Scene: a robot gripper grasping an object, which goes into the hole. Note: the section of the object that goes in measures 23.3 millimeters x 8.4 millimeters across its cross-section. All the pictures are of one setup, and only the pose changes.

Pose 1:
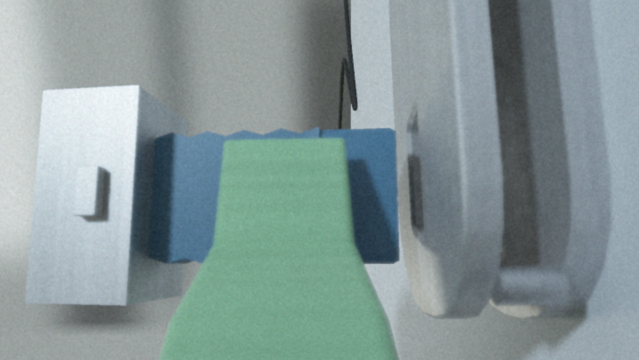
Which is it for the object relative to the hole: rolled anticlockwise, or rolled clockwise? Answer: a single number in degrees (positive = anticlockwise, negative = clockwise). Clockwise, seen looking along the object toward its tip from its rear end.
0
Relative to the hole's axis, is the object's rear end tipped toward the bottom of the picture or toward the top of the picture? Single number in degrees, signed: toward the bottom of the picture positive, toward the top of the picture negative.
0
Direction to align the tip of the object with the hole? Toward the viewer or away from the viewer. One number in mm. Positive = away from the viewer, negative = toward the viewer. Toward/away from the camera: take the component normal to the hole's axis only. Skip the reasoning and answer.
0
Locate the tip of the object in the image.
[396, 196]
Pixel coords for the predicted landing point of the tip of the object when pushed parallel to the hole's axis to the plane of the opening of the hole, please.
[415, 196]

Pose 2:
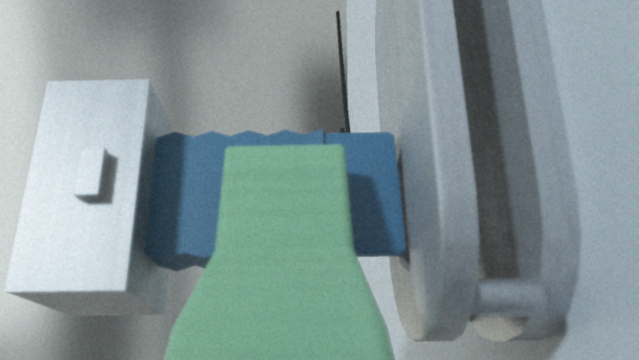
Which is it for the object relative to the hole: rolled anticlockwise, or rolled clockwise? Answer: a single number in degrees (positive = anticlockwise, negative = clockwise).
6
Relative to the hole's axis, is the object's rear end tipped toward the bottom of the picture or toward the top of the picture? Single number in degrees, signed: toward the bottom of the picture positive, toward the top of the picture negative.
0
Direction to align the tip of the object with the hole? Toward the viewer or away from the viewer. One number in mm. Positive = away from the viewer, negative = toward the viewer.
1
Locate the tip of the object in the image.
[396, 197]
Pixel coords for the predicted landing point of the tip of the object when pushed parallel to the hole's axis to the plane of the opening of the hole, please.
[401, 197]

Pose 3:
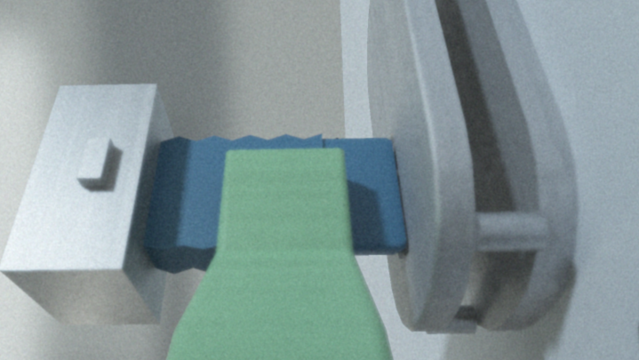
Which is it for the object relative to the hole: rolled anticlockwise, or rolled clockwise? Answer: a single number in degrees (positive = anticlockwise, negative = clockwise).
0
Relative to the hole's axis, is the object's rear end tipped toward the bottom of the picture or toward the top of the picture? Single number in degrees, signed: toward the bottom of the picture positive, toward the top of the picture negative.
0
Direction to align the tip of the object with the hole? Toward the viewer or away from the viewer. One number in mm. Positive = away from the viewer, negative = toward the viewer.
0
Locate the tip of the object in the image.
[395, 199]
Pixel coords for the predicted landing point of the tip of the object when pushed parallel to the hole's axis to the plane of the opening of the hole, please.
[396, 199]

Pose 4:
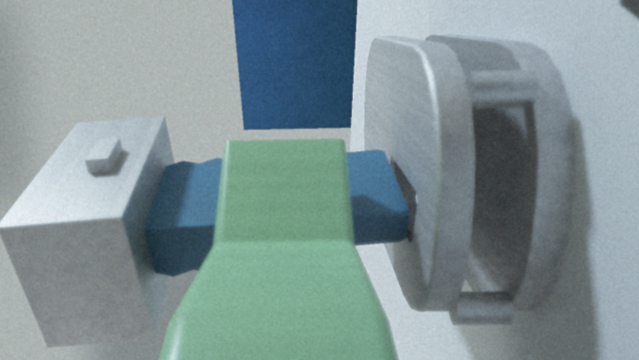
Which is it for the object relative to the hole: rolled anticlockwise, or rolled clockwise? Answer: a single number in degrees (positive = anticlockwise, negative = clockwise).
-13
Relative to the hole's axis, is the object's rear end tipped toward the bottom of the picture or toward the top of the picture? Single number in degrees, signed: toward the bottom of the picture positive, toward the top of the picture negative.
4
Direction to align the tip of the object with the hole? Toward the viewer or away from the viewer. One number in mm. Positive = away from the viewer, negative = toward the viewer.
-2
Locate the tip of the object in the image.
[395, 195]
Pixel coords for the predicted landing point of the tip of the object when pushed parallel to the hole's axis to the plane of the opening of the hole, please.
[399, 195]

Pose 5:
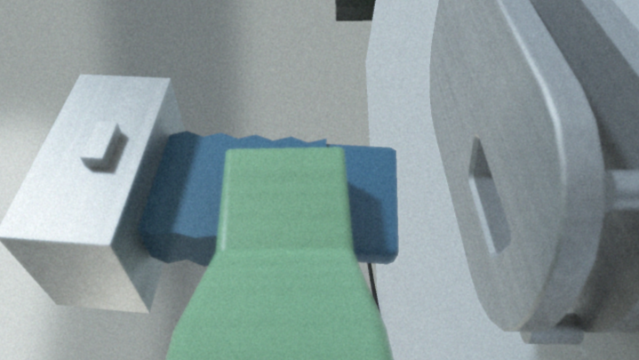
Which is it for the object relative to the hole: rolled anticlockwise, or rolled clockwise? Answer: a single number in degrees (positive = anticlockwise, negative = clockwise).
-6
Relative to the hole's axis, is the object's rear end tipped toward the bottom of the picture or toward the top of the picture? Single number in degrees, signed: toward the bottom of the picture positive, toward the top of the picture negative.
-4
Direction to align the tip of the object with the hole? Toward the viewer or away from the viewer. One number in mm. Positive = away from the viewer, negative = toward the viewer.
-3
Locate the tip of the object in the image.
[394, 209]
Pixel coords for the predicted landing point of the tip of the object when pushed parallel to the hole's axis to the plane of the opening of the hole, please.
[481, 209]

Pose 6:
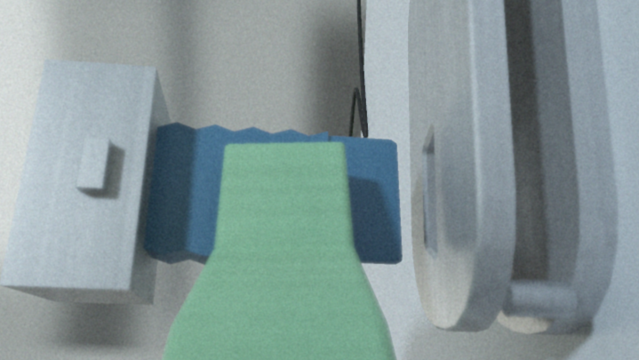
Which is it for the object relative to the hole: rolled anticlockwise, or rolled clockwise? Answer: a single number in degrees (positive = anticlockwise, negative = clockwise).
7
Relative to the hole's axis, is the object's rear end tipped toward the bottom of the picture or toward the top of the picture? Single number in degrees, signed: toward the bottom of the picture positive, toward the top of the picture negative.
-1
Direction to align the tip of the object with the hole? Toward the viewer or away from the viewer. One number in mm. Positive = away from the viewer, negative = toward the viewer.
0
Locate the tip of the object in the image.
[393, 204]
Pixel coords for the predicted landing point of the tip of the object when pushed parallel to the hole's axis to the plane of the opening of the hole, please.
[428, 205]

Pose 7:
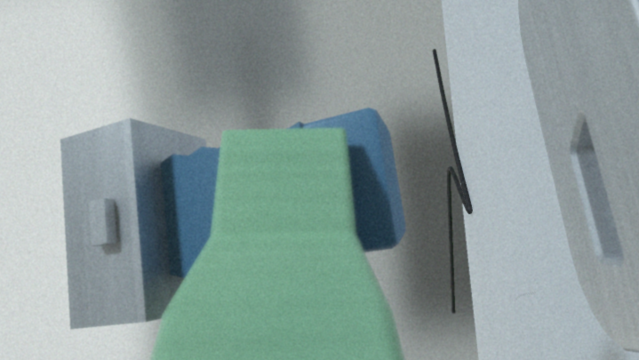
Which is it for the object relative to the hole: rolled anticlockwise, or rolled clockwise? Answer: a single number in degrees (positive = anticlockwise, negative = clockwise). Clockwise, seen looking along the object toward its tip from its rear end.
-16
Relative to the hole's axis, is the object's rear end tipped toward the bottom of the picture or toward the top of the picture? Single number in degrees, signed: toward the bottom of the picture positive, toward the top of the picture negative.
5
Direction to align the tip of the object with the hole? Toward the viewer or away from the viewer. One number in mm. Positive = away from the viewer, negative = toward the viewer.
0
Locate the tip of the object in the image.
[391, 177]
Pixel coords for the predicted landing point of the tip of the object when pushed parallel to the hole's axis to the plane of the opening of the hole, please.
[587, 159]

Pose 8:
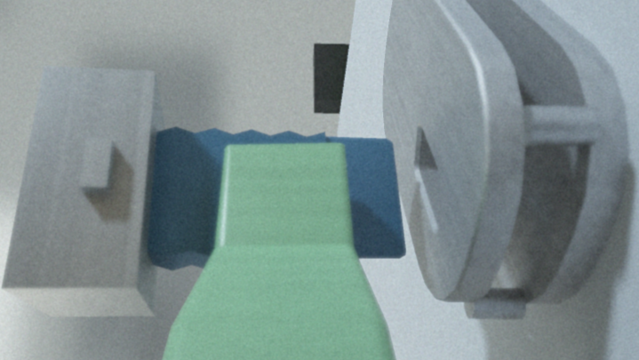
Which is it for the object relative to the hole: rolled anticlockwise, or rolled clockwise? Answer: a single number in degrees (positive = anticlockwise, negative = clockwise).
-30
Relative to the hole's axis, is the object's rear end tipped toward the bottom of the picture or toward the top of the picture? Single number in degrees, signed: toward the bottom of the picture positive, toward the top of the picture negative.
0
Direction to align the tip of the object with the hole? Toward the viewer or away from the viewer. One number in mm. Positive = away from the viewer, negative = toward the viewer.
-5
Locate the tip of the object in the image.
[392, 202]
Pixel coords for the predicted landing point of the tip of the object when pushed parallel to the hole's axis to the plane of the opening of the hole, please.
[420, 202]
